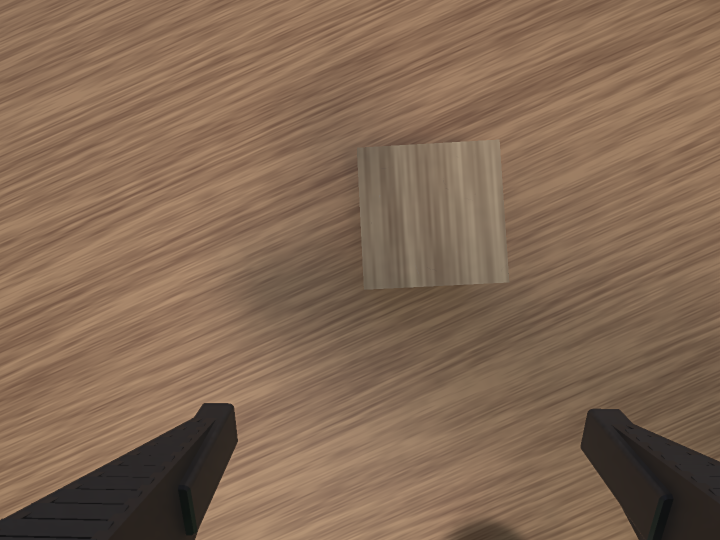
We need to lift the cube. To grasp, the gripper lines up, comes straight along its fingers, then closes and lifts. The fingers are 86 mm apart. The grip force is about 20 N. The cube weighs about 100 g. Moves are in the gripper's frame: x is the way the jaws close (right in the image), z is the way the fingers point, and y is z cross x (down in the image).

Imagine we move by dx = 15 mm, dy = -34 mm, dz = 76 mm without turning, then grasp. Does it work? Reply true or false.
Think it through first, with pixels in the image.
Open fingertips: [325, 230] and [537, 231]
Their height above the table: 47 mm
Way in: clear.
The fingers overlap it by 11 mm from their tips.
Width at the pads: 55 mm
Once gripped, the pads press on it head-on.
Weight: about 100 g
Center of mass: [422, 225]
The pads can hold that.
Answer: true
